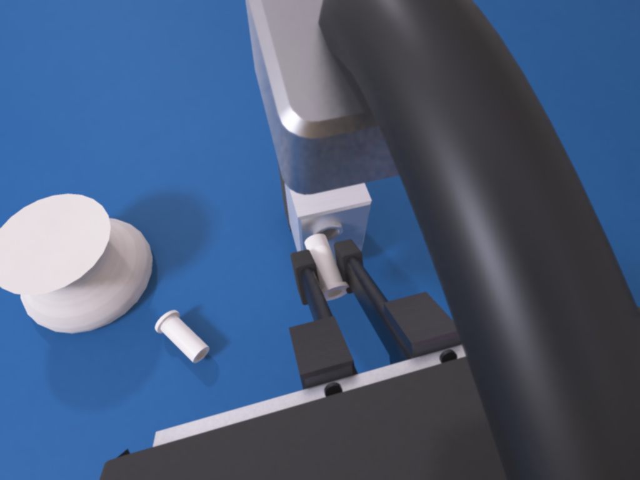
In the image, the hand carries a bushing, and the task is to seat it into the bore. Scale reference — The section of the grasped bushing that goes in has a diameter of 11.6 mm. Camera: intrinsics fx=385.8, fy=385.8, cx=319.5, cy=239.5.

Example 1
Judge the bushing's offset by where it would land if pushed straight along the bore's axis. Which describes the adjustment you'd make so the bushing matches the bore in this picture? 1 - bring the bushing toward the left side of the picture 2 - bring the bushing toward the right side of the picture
2
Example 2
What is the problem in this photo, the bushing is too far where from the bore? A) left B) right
A
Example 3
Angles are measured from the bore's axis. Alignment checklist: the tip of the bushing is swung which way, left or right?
left
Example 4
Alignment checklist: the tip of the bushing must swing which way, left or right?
right
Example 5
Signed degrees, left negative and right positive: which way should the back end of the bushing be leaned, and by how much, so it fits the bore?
-3°
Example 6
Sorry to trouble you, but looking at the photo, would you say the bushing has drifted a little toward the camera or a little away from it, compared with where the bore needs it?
toward
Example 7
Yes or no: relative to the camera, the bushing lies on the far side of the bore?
No
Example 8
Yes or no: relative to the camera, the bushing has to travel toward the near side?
No
